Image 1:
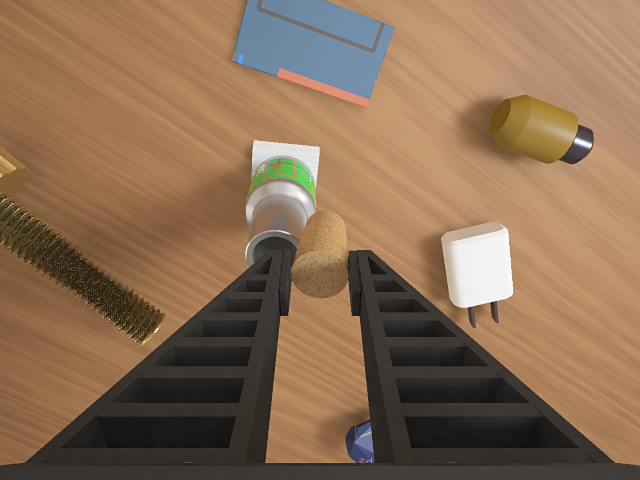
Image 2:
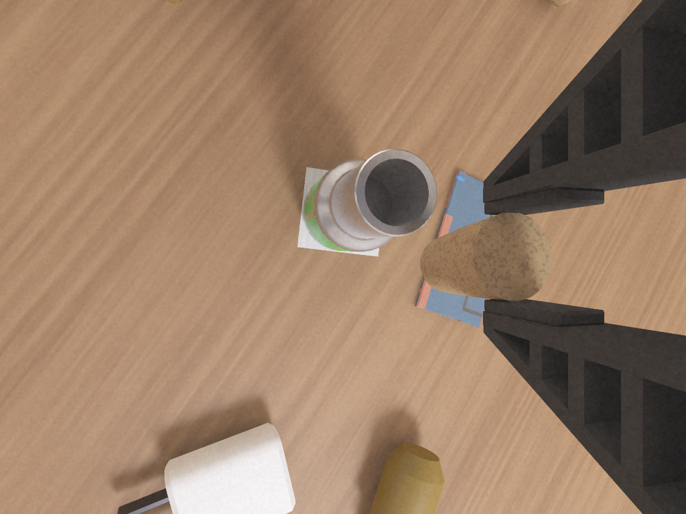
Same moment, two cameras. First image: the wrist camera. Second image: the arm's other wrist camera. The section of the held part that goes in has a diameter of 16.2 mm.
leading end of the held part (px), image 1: (325, 228)
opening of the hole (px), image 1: (275, 256)
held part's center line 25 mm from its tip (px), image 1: (320, 268)
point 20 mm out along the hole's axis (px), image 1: (271, 289)
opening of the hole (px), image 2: (397, 192)
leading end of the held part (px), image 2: (445, 264)
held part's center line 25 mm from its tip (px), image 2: (502, 257)
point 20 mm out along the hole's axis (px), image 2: (430, 180)
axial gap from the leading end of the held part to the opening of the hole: 1.8 mm
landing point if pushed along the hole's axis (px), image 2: (442, 264)
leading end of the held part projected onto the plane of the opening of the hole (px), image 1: (325, 226)

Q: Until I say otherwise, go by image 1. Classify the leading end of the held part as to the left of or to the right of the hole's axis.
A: right

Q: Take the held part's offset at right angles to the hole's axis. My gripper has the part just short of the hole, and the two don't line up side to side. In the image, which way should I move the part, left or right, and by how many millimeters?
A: Left, 17.6 mm

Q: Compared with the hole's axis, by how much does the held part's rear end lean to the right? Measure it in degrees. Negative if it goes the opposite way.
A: -6

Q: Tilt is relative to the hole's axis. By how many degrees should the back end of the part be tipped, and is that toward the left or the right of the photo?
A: 6°, toward the right.

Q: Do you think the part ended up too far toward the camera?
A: Yes

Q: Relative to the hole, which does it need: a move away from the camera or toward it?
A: away
